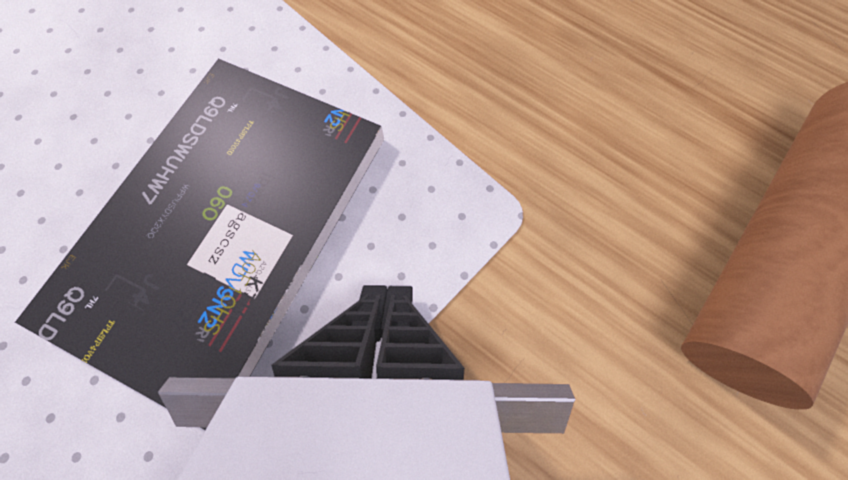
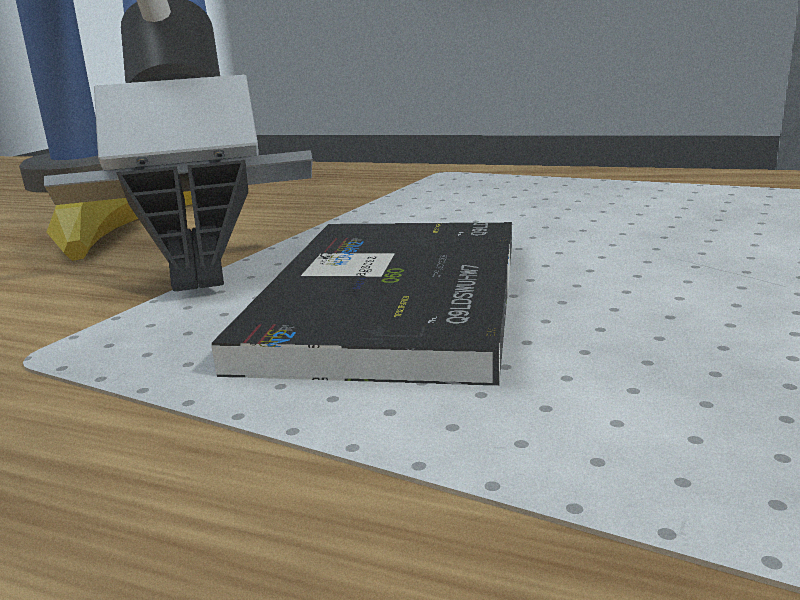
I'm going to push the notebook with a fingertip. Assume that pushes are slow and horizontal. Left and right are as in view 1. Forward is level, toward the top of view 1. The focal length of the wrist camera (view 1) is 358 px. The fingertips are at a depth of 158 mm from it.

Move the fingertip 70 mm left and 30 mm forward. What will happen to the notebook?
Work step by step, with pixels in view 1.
The push goes from (388, 291) to (240, 226).
In view 1, it goes mostly left.
The center of mass is at (220, 220).
The push's line passes through the center of mass.
Pushing left, through the center of mass, slides it with almost no turn.
Answer: It slides along with almost no turn.
